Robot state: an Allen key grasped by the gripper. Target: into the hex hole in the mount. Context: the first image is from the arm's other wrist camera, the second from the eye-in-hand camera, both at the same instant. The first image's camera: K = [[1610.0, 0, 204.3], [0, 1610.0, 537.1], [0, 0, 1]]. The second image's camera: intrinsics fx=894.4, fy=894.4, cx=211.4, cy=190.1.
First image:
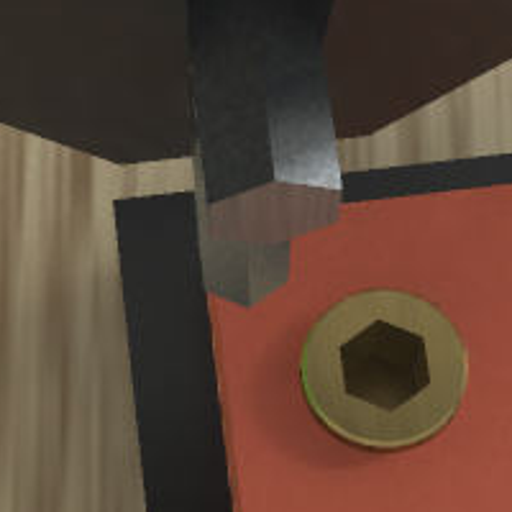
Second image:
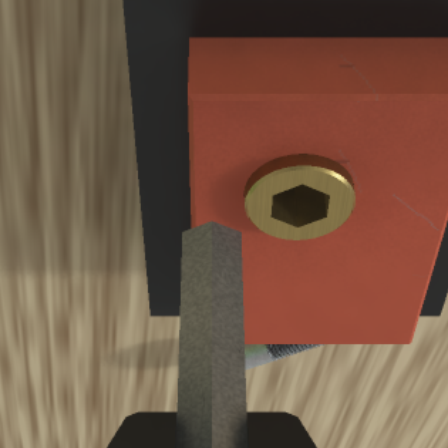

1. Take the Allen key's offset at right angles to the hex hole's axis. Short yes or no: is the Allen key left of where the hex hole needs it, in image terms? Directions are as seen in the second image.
Yes
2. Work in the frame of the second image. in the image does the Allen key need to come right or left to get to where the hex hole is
right
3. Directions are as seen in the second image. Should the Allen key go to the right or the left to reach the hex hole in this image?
The right
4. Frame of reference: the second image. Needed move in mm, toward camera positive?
-7.6 mm
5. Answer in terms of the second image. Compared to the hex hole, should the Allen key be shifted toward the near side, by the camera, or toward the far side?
Toward the far side, 7.6 mm.
